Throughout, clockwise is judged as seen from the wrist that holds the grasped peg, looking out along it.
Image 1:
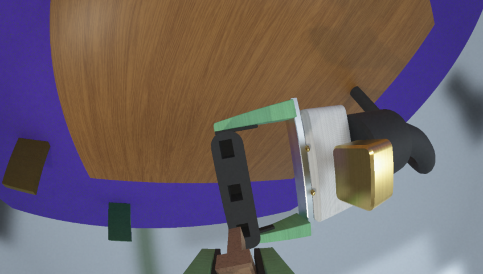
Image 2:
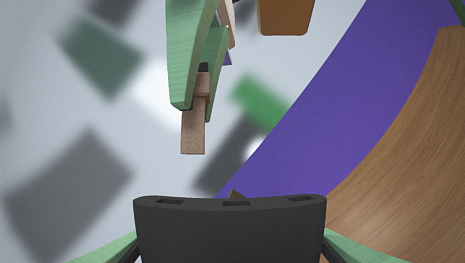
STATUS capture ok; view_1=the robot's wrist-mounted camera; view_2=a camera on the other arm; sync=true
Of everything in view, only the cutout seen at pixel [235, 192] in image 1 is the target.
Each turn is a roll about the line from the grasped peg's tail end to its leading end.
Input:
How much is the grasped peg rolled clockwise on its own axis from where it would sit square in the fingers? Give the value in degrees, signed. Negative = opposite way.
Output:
-14.7
